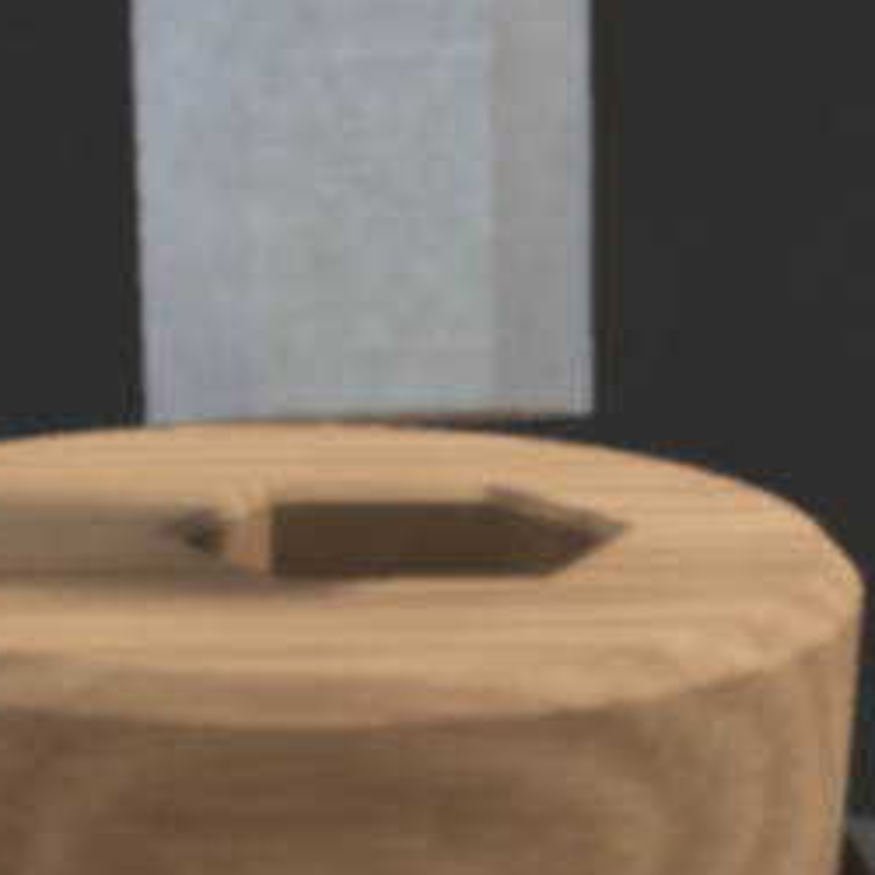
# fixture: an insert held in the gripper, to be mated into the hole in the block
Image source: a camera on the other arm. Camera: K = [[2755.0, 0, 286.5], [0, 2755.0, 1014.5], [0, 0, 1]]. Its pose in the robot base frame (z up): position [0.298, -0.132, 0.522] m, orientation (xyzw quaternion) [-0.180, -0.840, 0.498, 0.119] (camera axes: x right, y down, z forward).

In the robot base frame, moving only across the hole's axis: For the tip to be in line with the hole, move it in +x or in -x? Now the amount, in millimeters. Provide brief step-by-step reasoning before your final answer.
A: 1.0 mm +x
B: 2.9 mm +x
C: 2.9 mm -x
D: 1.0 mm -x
Move right ≈ 1.2 mm, along [-0.89, 0.45, 0.02]
Move away from the camera ≈ 4.1 mm, along [-0.45, -0.89, -0.10]
x: 1.2 × -0.89 + 4.1 × -0.45 = -2.9 mm
=> C
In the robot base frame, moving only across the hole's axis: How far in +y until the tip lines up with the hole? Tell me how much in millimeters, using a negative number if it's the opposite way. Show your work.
Move right ≈ 1.2 mm, along [-0.89, 0.45, 0.02]
Move away from the camera ≈ 4.1 mm, along [-0.45, -0.89, -0.10]
y: 1.2 × 0.45 + 4.1 × -0.89 = -3.1 mm
=> -3.1
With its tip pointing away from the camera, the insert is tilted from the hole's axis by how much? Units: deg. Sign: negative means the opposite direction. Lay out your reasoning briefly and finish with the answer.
If it were straight, the insert would be seen about 79° from end-on
It's seen about 92° from end-on
Its back end leans 92 - 79 = 13° away from the camera, so its tip points toward the camera
=> -13
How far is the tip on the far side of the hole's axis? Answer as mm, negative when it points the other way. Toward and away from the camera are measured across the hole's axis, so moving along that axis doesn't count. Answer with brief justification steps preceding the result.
Tip at (369, 419), hole at (394, 528)
Gap along the axis ≈ 5.7 mm
Pushed straight in, it lands at (367, 548)
Its miss has a component of 21.1 px toward the camera
Scale that way ≈ 5.13 px/mm
Offset = 21.1 / 5.13 = 4.1 mm
=> -4.1
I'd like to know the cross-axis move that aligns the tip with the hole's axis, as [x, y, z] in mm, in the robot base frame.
[-3.0, -3.1, -0.4]
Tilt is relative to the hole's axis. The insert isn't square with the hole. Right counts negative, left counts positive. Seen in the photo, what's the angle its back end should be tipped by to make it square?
-2°
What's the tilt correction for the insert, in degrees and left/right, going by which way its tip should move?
2° left
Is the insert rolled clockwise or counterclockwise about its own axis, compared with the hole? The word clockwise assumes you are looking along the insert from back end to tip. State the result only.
Clockwise
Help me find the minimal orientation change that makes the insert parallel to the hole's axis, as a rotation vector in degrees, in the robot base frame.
[-12, 4, 0]
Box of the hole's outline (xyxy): [180, 485, 610, 576]
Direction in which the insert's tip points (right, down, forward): [0.03, 0.98, 0.18]
